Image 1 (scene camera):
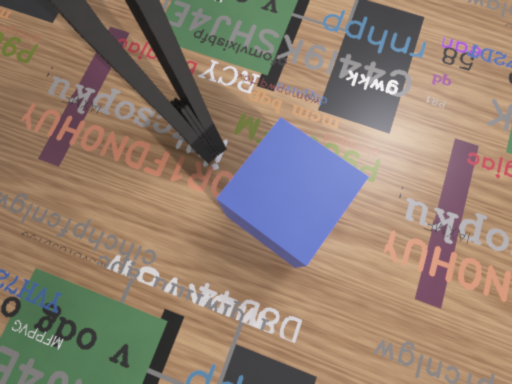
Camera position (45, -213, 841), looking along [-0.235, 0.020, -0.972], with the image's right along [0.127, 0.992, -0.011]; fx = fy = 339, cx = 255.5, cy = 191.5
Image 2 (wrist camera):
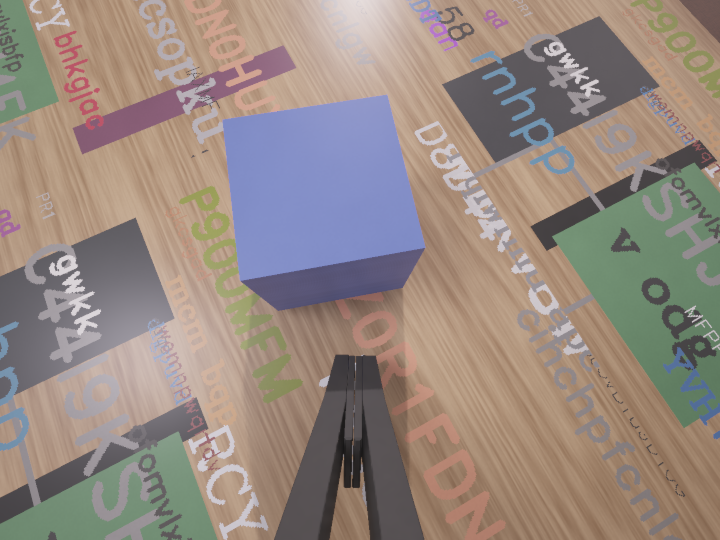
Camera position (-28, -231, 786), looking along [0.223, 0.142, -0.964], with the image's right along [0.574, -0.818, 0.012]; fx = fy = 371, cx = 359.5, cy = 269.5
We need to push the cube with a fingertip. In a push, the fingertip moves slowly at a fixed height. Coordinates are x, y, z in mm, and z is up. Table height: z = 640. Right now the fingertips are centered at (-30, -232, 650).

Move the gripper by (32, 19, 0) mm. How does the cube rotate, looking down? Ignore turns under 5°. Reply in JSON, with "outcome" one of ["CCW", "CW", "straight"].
{"outcome": "CCW"}
